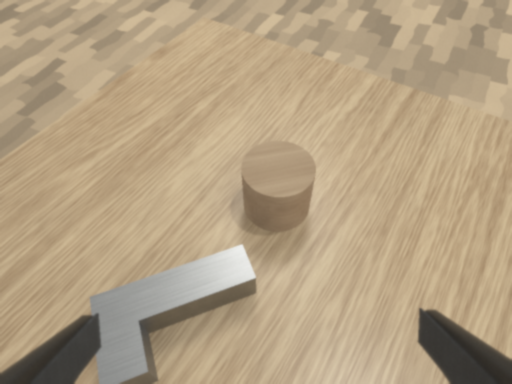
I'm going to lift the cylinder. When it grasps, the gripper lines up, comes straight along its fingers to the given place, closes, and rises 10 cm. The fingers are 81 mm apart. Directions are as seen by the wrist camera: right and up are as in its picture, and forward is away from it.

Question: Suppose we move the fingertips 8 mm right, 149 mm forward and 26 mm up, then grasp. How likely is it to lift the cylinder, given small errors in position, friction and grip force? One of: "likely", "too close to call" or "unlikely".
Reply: too close to call

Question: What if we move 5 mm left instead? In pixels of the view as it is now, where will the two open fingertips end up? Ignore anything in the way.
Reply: [80, 330] and [398, 324]

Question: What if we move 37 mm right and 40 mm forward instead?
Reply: [247, 288] and [470, 285]

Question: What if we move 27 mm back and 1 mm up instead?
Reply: [35, 380] and [485, 373]

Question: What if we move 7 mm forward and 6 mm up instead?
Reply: [110, 297] and [407, 292]
